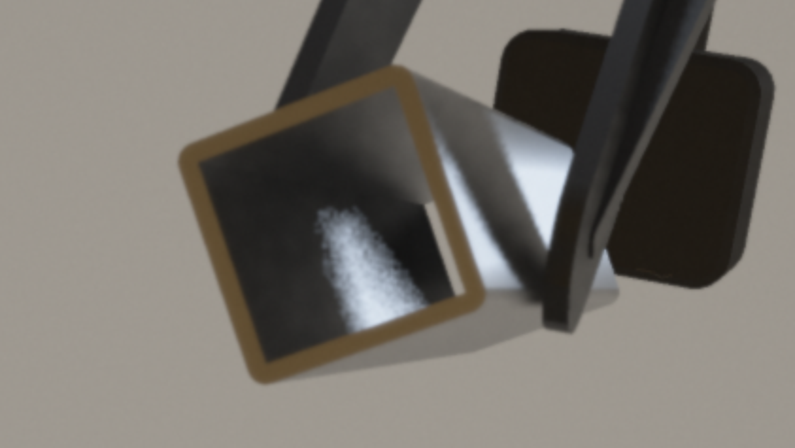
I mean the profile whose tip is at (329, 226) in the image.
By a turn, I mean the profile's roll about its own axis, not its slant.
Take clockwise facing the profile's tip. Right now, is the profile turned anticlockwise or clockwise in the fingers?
Anticlockwise

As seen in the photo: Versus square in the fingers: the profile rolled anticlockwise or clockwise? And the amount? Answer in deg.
30° anticlockwise

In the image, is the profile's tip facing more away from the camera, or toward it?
Toward
